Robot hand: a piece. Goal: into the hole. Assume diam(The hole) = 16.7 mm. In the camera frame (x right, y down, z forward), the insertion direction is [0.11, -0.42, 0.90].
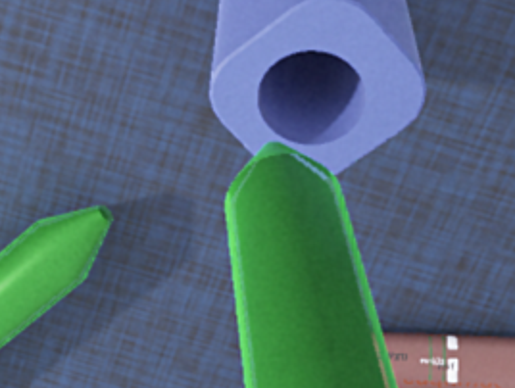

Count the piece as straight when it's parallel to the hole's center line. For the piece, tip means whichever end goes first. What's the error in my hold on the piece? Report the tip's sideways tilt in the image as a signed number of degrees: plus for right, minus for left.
-6°

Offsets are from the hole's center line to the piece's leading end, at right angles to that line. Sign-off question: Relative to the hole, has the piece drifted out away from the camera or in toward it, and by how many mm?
In toward the camera, 1.2 mm

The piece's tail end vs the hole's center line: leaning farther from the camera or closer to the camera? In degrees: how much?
closer, 1°

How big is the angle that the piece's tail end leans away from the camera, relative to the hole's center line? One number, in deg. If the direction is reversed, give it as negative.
-1

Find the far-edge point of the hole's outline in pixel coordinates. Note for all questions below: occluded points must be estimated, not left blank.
[311, 145]

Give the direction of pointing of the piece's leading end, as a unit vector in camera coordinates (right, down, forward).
[0.00, -0.40, 0.92]

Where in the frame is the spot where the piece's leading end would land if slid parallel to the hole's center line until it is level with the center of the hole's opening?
[274, 91]
